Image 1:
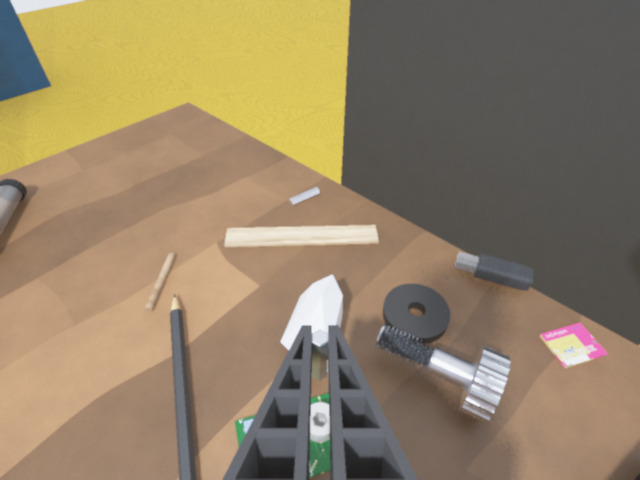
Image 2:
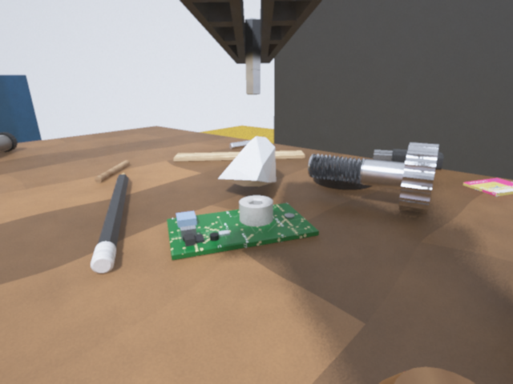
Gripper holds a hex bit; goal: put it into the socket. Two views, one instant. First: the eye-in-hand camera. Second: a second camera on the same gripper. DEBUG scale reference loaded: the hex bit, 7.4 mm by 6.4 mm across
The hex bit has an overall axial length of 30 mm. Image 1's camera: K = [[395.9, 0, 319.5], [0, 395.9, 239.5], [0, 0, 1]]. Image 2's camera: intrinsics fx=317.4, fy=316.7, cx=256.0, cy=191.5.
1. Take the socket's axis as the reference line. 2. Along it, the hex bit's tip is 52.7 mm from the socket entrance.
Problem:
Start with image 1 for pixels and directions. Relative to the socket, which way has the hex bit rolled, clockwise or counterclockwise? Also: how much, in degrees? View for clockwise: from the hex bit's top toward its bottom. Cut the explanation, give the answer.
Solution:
Clockwise, 17 deg
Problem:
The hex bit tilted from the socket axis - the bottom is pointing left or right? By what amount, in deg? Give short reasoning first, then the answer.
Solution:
Bottom at [319, 373]
30 mm back along its center line: [320, 337]
If it were straight, that would be at [319, 336]
The difference has a component of 0.5 px right
At about 2.6 px/mm, that's 0.5 / 2.6 = 0.2 mm
Its top leans asin(0.2 / 30) = 0° that way
Answer: 0 deg
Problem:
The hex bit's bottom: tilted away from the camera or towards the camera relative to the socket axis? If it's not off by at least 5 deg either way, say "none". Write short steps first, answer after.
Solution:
Bottom at [319, 373]
30 mm back along its center line: [320, 337]
If it were straight, that would be at [319, 336]
The difference has a component of 1.4 px towards the camera
At about 2.28 px/mm, that's 1.4 / 2.28 = 0.6 mm
Its top leans asin(0.6 / 30) = 1° that way, so its bottom points away from the camera
Answer: none
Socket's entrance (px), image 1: [320, 418]
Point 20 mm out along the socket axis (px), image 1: [320, 402]
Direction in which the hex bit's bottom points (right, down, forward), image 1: [-0.01, 0.70, 0.72]
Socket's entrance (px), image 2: [256, 201]
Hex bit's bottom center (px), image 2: [253, 94]
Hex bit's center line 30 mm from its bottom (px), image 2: [252, 20]
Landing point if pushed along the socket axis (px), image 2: [255, 202]
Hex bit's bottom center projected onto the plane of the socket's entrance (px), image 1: [319, 420]
